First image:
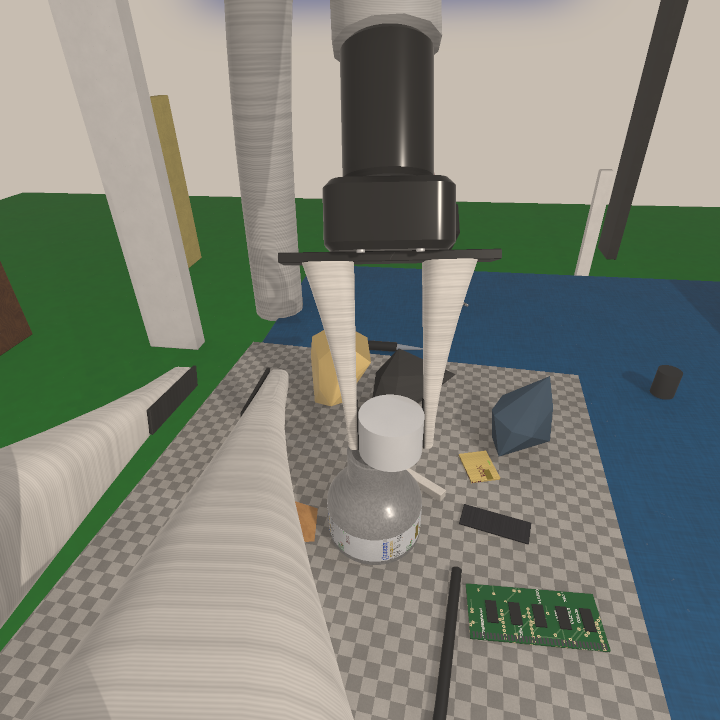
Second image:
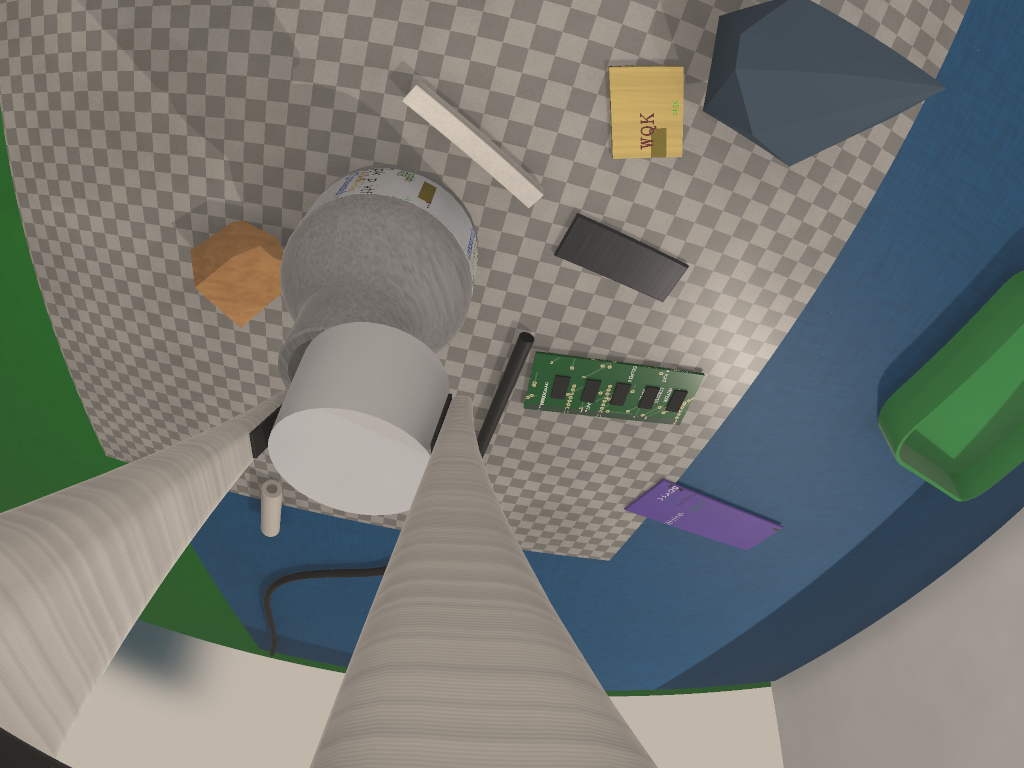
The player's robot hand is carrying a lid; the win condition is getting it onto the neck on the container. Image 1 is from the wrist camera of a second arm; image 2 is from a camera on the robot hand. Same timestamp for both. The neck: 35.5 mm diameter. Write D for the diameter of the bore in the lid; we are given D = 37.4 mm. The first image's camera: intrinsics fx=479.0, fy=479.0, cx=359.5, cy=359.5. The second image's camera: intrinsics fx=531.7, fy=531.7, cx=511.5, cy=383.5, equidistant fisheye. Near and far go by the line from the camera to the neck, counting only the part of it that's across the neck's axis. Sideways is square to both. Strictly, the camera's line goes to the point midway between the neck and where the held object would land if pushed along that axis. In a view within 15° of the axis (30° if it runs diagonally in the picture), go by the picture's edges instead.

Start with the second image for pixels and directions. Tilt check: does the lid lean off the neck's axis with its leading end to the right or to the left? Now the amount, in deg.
0°
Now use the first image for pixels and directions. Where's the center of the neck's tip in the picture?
(374, 449)
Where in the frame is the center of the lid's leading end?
(390, 449)
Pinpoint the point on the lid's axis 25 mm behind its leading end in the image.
(391, 419)
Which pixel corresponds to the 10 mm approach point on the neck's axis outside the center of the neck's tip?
(374, 438)
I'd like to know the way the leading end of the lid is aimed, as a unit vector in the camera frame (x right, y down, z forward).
[0.01, 0.84, 0.54]
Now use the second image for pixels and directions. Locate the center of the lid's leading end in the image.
(374, 381)
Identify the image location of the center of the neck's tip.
(337, 379)
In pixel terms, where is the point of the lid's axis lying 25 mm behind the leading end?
(354, 455)
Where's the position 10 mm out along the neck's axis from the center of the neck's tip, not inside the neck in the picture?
(328, 406)
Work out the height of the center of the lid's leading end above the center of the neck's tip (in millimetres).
0.3 mm
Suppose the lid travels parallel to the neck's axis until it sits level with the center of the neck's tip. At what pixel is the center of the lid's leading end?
(374, 381)
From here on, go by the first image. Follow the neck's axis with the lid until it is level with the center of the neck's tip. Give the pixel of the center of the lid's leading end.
(390, 449)
